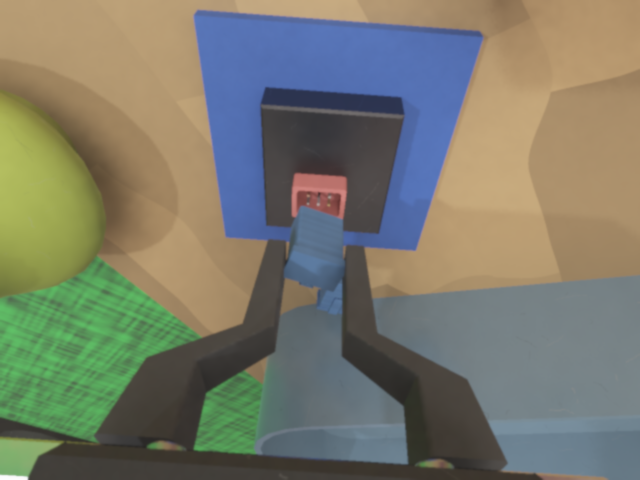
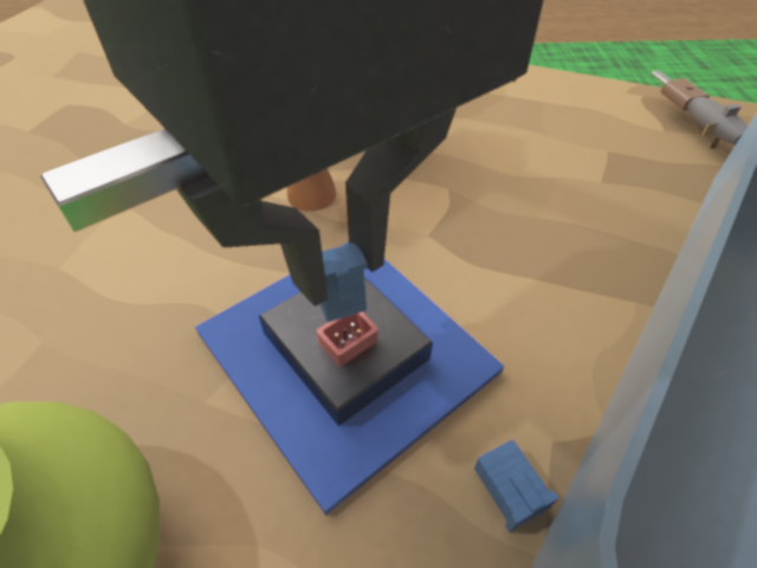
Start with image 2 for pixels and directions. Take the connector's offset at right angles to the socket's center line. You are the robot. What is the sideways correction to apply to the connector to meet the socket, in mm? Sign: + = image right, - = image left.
+0.8 mm
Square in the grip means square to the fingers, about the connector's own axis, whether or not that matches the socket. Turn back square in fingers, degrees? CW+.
-18.2°
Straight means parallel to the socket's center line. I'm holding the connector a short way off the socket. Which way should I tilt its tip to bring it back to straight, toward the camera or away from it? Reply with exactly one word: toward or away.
away
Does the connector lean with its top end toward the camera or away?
away
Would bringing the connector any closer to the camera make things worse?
No
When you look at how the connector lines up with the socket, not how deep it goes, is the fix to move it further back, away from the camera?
No
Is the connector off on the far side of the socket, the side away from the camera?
Yes
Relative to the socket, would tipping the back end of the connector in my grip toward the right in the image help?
Yes
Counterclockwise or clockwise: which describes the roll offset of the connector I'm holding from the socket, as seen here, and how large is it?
Clockwise, 18.2°.
